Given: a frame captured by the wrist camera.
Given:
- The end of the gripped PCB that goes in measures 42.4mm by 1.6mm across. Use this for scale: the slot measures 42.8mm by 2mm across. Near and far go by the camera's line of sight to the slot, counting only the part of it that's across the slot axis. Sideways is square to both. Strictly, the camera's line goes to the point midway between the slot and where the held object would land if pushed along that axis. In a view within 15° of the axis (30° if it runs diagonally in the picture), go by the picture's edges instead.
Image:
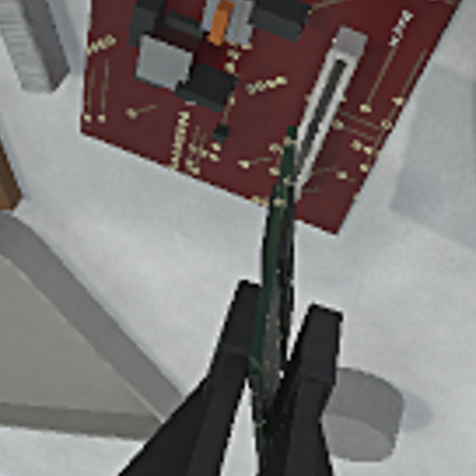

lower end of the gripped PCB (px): [291, 207]
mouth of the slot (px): [308, 139]
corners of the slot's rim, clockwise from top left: [336, 58], [347, 63], [286, 206], [278, 203]
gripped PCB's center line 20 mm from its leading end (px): [276, 306]
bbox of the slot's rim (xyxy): [278, 58, 347, 206]
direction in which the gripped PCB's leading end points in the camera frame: [0.05, -0.85, 0.52]
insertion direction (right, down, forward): [0.22, -0.79, 0.57]
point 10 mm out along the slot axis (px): [293, 177]
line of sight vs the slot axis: 47 degrees
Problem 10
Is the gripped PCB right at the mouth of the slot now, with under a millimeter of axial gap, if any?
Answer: no
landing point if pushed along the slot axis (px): [318, 139]
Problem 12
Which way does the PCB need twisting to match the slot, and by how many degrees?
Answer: Clockwise, 13°
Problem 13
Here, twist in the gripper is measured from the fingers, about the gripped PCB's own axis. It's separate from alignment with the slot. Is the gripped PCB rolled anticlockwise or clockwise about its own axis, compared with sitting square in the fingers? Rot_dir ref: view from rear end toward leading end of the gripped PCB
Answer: anticlockwise
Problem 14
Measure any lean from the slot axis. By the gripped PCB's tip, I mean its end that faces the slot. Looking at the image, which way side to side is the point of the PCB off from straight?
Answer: Left
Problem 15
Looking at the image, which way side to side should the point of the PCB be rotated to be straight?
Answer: Right
